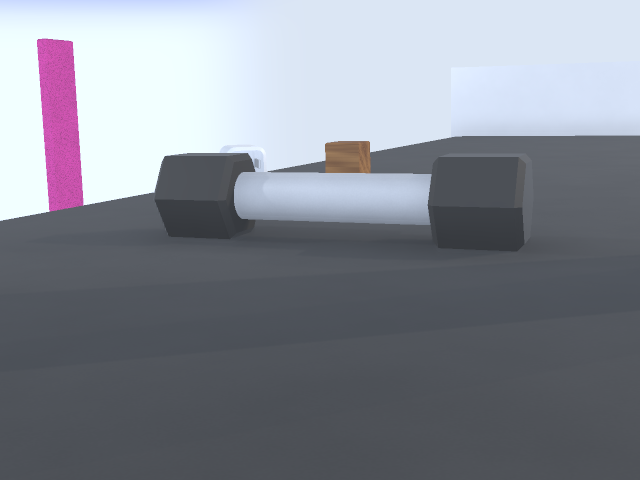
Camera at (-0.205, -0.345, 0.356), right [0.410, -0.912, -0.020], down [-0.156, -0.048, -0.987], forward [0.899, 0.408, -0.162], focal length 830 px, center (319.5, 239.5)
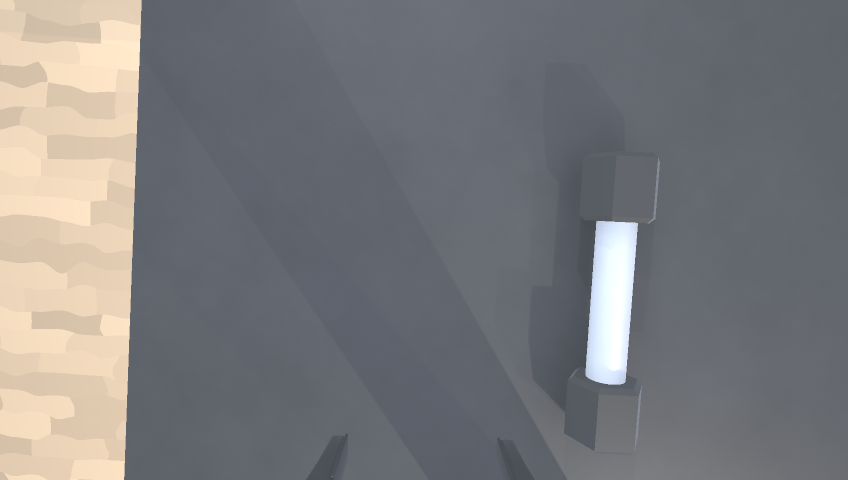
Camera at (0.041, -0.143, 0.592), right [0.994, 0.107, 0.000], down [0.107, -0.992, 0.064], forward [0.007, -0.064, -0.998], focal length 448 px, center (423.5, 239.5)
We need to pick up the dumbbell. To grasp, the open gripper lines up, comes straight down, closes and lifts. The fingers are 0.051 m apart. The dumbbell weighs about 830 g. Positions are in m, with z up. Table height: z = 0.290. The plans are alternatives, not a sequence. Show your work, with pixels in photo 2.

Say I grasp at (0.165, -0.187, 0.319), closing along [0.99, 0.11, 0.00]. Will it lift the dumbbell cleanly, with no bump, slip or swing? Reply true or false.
Open fingertips: (575, 304) and (657, 304)
Their height above the table: 0.029 m
Way in: clear.
The fingers overlap it by 0.004 m from their tips.
They meet a corner or a slope.
That's too steep for friction to hold.
Answer: false

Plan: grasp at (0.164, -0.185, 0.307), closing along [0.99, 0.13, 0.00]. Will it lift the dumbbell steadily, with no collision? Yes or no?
Open fingertips: (567, 298) and (646, 297)
Their height above the table: 0.017 m
Way in: clear.
The fingers overlap it by 0.016 m from their tips.
Width at the pads: 0.024 m
Once gripped, the pads press on it head-on.
Weight: about 830 g
Center of mass: (610, 300), 0.001 m horizontally from the middle of where it's gripped
The pads can hold that.
Answer: Yes

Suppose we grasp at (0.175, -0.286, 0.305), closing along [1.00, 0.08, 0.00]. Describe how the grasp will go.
Open fingertips: (564, 447) and (641, 449)
Their height above the table: 0.015 m
Way in: clear.
Between the pads: nothing. They close 0.004 m to the side of it.
Answer: The fingers miss it, and close on air.
